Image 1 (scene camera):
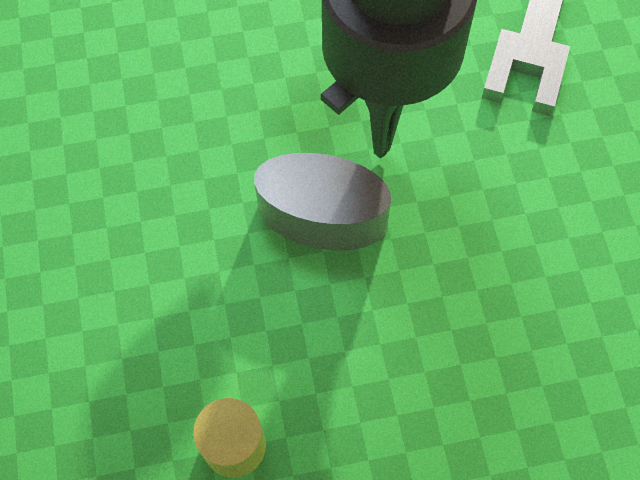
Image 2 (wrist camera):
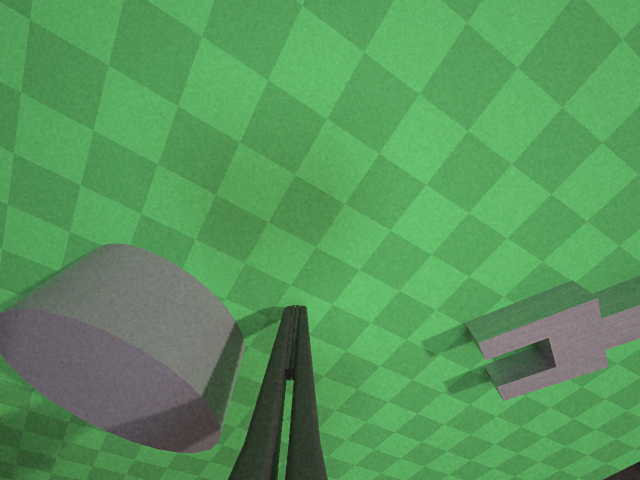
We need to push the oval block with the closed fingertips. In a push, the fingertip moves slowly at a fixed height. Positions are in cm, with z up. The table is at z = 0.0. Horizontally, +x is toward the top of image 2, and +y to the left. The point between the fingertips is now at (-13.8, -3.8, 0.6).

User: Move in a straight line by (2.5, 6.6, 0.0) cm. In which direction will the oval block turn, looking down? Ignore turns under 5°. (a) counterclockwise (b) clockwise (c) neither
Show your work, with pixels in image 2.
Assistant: The push goes from (296, 310) to (122, 262).
In image 2, it goes mostly left.
The center of mass is at (151, 346). Projected to the push's height, it's at (168, 321).
The push's line passes above the center of mass.
Pushing left, above the center of mass, turns it counterclockwise.
Answer: a
